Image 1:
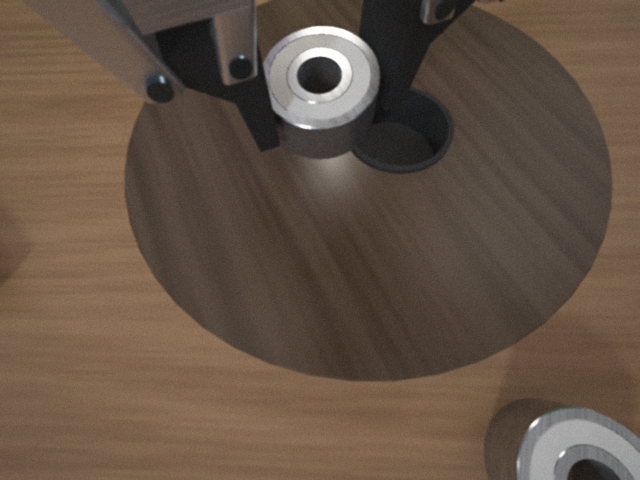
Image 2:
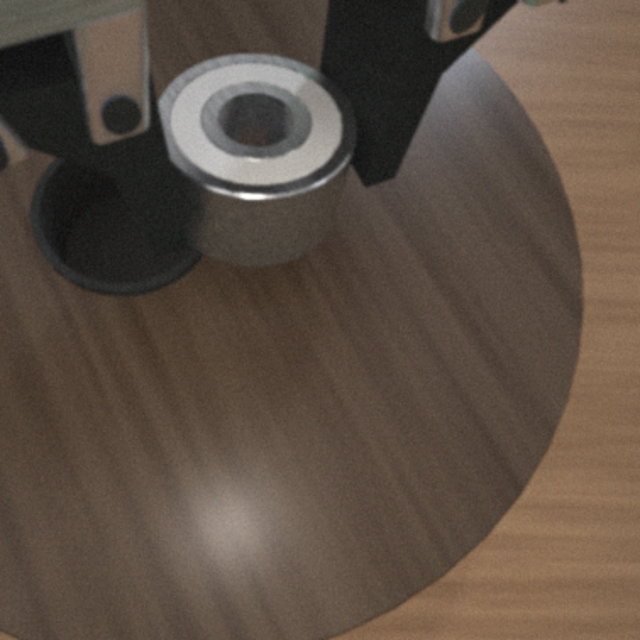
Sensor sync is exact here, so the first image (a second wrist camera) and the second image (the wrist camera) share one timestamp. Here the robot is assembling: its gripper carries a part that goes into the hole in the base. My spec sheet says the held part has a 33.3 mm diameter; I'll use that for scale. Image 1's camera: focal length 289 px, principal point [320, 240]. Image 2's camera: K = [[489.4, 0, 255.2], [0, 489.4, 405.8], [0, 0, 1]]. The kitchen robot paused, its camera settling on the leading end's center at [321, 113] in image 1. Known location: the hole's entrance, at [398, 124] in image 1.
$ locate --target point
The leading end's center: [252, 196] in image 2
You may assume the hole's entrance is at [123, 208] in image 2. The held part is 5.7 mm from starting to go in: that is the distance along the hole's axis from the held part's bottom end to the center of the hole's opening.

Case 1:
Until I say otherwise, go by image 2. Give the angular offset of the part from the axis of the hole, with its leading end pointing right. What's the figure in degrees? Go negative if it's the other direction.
-1
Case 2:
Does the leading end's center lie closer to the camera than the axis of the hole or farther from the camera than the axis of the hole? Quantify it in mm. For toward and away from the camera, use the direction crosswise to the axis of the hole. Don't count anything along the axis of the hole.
closer, 4.5 mm
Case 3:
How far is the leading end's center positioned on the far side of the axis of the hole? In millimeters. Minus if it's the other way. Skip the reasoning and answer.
-4.5
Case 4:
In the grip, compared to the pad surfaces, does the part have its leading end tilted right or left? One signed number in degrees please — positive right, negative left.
-4
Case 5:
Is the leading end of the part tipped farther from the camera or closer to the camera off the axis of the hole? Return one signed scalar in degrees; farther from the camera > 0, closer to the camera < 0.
-8
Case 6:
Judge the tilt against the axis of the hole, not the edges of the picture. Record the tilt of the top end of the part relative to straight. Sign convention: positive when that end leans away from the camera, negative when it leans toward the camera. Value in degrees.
8°
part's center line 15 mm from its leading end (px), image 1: [319, 78]
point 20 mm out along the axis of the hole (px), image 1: [412, 71]
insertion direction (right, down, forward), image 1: [0.05, 0.37, 0.93]
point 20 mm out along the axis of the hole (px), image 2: [97, 130]
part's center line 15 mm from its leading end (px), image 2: [256, 125]
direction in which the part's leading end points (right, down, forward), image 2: [-0.04, 0.38, 0.92]
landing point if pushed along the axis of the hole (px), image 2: [251, 214]
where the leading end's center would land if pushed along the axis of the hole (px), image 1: [322, 126]
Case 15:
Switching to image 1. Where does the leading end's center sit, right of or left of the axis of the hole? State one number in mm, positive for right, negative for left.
-25.8
